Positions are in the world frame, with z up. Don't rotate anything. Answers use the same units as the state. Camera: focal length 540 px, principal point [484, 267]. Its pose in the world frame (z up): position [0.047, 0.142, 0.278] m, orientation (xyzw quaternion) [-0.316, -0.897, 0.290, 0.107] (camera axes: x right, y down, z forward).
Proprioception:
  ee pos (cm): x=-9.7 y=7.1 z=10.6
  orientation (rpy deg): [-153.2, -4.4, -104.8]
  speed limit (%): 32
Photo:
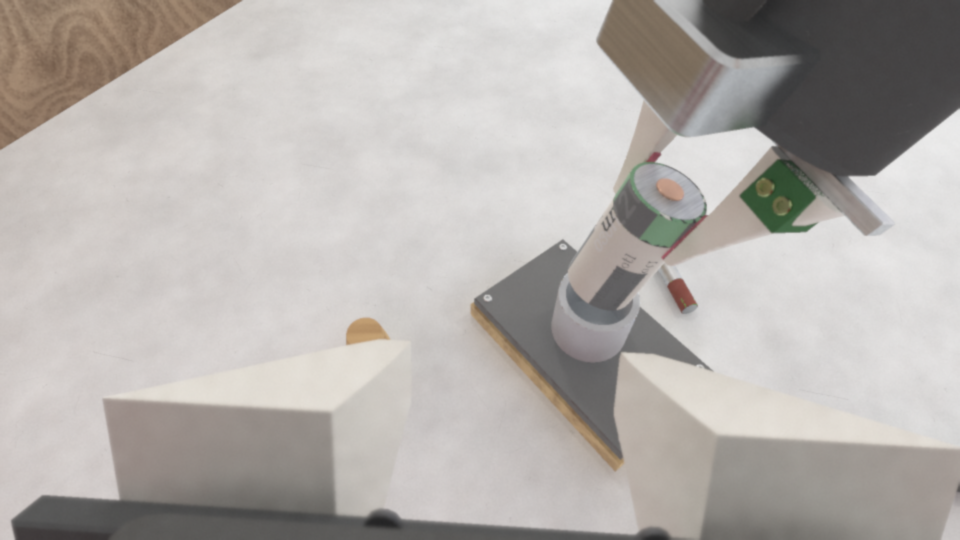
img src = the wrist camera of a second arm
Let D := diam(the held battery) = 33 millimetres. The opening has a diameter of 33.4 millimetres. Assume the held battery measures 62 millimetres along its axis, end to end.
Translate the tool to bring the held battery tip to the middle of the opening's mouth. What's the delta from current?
x=-0.4 y=0.0 z=-1.6
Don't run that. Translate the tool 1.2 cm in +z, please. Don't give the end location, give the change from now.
x=0.0 y=0.0 z=1.2
